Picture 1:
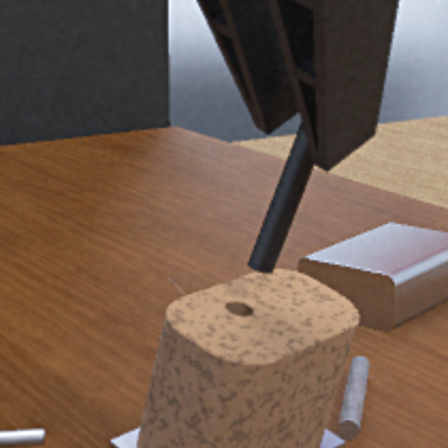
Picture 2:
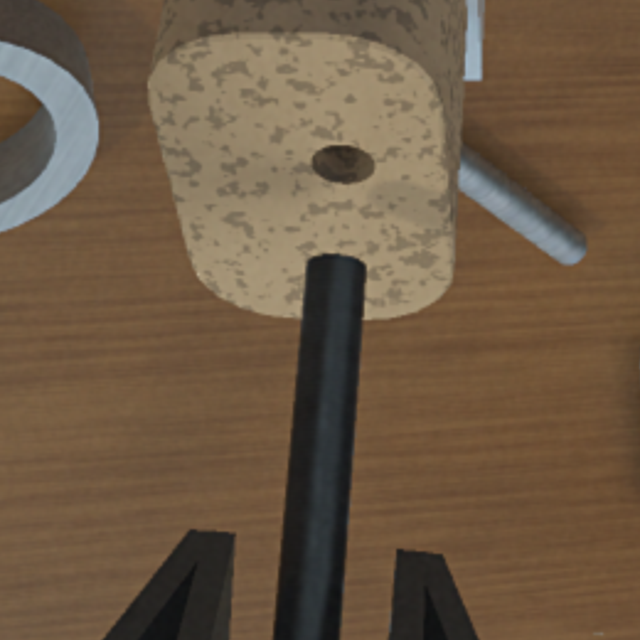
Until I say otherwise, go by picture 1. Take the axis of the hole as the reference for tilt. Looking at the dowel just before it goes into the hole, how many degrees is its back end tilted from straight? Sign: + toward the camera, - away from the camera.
-8°

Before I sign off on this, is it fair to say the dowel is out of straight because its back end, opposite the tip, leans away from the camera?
Yes

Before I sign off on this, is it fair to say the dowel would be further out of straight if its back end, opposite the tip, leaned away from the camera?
Yes

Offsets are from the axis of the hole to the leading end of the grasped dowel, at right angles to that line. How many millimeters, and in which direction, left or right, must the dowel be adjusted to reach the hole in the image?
2 mm, left

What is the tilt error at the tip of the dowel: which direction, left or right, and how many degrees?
Left, 6°

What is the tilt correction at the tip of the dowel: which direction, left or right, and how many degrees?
Right, 6°

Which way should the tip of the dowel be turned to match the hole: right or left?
Right

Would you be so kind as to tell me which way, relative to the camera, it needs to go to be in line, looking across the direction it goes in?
Toward the camera

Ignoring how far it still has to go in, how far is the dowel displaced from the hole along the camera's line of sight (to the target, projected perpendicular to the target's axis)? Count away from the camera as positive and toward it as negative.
+3 mm
